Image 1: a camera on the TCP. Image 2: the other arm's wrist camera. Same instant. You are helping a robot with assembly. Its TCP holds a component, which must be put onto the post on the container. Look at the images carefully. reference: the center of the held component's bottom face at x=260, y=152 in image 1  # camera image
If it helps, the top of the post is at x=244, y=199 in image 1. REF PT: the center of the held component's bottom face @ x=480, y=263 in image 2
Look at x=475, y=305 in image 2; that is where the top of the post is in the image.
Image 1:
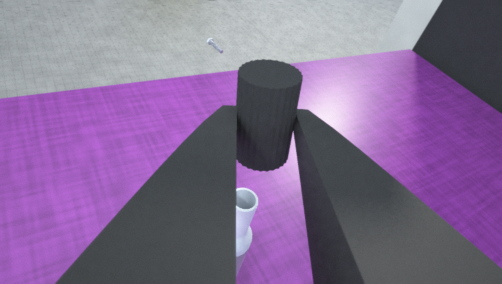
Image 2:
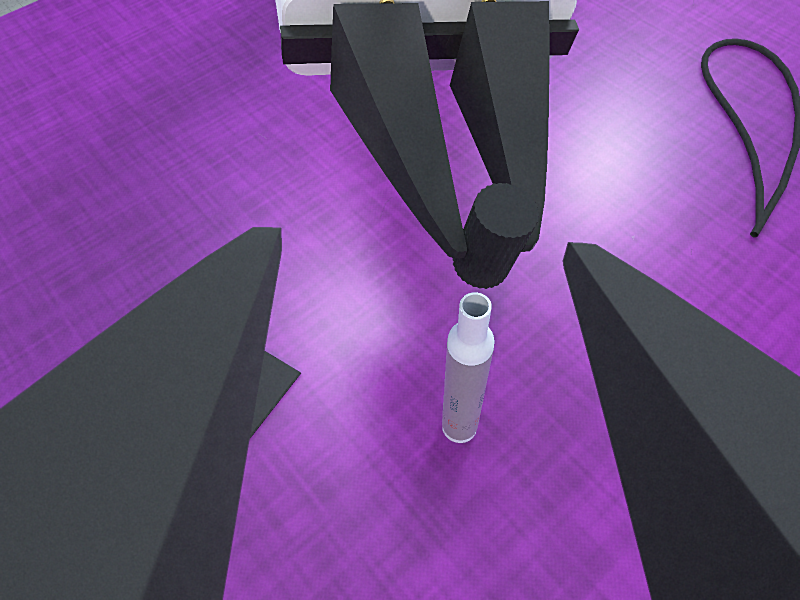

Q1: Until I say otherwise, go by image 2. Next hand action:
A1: Swing the component's tail end 10.0° to the left and 3.0° away from the viewer, pivoting on its lower end. Then guide it straight on.
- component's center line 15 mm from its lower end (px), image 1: x=265, y=113
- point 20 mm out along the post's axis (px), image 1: x=256, y=163
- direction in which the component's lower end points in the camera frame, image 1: [-0.07, 0.79, 0.61]
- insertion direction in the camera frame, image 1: [-0.22, 0.70, 0.68]
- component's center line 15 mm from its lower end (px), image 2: x=493, y=236
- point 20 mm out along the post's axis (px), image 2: x=480, y=271
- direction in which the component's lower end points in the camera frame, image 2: [-0.13, 0.45, 0.88]
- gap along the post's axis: 24.9 mm
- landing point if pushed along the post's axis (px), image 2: x=475, y=306
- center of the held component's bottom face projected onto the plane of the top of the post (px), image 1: x=244, y=198
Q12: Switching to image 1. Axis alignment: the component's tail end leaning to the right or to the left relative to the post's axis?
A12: left
